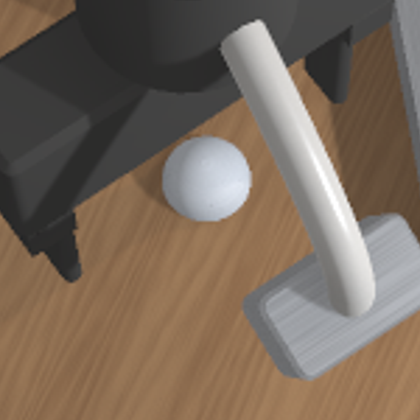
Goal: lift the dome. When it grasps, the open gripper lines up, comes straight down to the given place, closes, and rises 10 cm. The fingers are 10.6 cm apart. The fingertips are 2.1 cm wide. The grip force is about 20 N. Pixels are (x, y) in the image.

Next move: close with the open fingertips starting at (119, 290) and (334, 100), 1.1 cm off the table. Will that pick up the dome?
No.
